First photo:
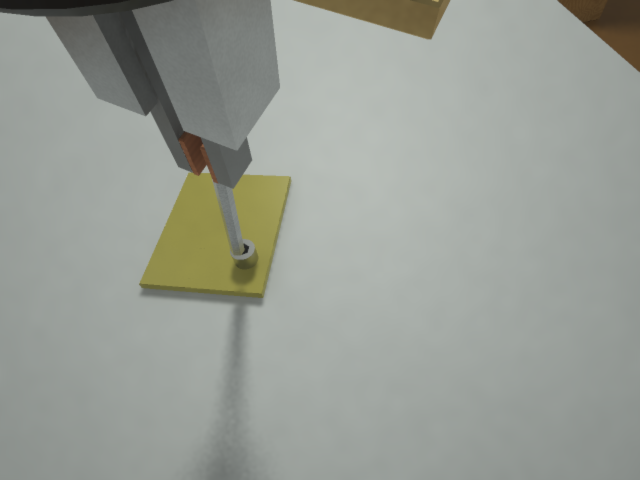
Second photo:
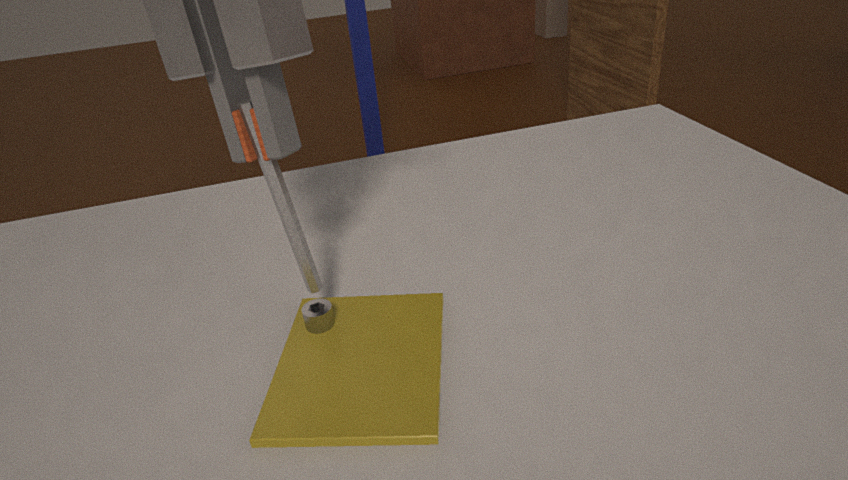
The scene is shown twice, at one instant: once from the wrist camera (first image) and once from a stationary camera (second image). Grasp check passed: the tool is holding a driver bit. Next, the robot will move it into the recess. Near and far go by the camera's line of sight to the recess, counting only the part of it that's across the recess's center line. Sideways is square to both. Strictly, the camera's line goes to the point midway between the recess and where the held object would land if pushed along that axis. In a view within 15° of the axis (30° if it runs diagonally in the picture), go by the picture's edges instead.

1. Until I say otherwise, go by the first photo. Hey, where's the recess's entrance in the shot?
(242, 249)
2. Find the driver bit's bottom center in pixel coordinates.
(237, 250)
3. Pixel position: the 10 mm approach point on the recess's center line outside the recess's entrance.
(237, 236)
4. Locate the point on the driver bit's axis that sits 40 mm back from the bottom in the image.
(225, 196)
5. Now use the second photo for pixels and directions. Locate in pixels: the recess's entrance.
(316, 307)
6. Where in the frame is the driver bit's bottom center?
(315, 289)
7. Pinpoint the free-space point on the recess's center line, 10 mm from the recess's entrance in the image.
(311, 287)
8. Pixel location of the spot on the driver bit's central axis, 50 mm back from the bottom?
(274, 178)
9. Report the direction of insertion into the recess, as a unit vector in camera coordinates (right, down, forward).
[0.09, 0.85, 0.52]
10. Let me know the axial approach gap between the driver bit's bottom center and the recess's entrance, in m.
0.006 m
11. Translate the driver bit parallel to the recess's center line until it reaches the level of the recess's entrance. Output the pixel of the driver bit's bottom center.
(318, 300)
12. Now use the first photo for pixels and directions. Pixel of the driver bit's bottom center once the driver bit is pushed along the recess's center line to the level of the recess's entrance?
(240, 257)
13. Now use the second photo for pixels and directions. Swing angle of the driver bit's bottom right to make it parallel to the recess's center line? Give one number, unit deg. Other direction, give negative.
-7
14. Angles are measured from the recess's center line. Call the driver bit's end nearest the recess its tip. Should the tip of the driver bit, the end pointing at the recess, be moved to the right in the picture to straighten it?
No
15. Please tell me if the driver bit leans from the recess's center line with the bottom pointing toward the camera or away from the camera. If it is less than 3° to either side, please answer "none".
toward
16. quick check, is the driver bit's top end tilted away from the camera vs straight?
yes
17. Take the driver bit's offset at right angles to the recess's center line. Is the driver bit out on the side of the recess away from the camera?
Yes
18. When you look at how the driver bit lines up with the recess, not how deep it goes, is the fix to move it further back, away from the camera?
No
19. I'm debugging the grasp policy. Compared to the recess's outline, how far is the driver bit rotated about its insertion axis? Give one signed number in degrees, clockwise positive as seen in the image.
17°
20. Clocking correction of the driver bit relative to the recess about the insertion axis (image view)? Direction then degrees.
CCW 17 deg
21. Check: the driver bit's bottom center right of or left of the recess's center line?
right
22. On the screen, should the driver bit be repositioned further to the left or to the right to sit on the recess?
It should be repositioned further to the left.
